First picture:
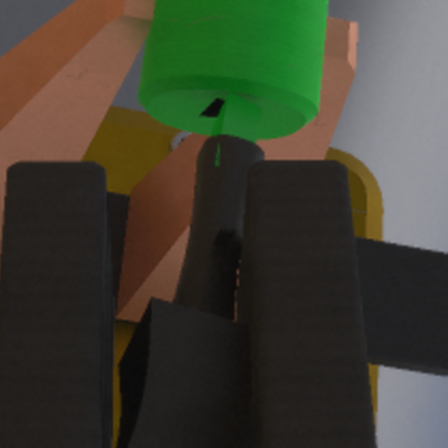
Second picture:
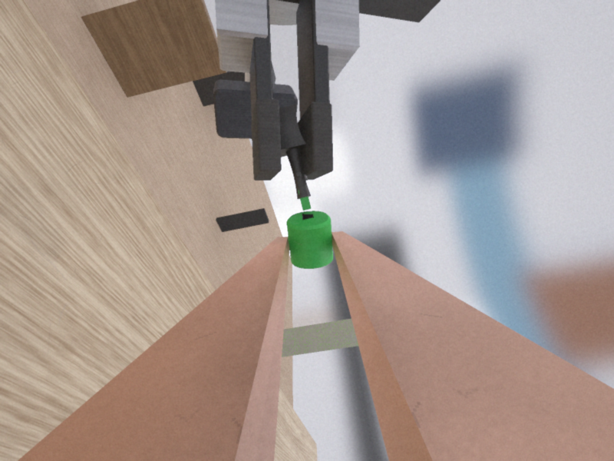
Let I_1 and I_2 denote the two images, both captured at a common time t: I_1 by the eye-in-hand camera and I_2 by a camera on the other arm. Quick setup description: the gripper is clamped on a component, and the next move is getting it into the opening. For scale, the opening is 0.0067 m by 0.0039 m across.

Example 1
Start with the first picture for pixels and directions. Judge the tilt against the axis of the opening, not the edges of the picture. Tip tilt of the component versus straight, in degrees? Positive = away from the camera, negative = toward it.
+20.1°
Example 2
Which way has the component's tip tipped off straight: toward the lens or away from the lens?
Away from the lens, by 20.1°.
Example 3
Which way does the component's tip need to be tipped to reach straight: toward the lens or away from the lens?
Toward the lens, by 20.1°.
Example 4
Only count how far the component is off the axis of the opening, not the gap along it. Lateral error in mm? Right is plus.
0.9 mm
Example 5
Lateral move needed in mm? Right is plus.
-0.9 mm
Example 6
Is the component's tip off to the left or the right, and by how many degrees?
The right, 3.7°
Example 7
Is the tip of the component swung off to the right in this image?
Yes.
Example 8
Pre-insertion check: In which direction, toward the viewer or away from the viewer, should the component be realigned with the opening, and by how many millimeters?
Away from the viewer, 3.7 mm
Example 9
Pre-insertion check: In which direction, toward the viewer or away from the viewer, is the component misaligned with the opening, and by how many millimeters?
Toward the viewer, 3.7 mm
